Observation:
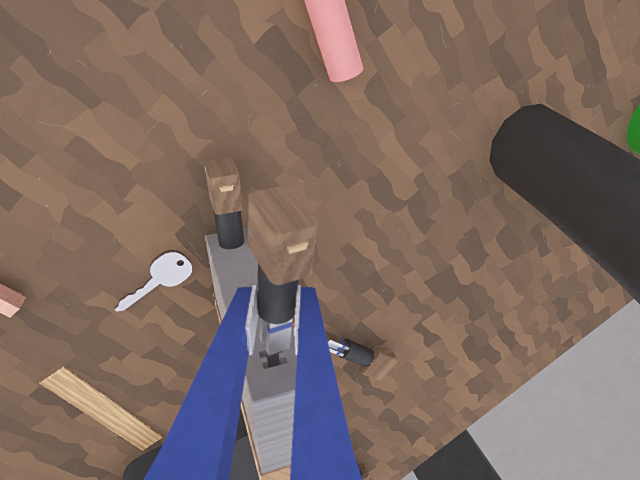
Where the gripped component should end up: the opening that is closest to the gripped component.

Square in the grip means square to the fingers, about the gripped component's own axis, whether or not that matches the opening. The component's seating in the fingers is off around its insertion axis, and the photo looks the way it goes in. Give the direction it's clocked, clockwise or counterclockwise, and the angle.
counterclockwise, 28°
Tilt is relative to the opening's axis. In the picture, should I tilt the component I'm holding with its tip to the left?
No
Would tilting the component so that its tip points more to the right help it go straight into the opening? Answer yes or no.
yes
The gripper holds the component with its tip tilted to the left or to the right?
The tip is tilted to the left.
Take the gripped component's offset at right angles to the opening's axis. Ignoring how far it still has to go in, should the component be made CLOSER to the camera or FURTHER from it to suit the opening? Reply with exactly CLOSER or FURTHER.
FURTHER
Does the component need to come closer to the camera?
No.
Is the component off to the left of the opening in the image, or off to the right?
It's off to the right.
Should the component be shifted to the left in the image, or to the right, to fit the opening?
It should be shifted to the left.
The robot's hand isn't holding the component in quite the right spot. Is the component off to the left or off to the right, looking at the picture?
It's off to the right.
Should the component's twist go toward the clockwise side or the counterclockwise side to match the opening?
clockwise
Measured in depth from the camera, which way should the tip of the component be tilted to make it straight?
Toward the camera
